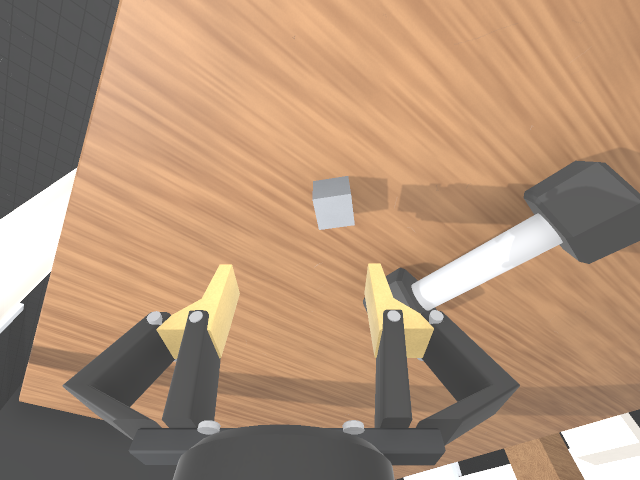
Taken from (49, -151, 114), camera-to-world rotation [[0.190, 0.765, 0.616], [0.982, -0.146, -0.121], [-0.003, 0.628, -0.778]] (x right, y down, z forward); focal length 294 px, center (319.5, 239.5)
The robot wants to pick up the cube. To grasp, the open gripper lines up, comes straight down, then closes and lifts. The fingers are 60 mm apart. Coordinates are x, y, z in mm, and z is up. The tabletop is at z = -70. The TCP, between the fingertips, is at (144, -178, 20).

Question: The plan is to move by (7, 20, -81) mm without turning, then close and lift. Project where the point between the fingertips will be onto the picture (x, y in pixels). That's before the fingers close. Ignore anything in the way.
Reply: (338, 195)

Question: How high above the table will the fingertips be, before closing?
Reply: 9 mm

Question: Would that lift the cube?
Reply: Yes

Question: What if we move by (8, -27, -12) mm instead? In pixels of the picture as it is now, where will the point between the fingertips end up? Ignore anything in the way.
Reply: (255, 279)

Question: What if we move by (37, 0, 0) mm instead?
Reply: (316, 326)

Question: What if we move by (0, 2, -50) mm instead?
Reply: (309, 217)
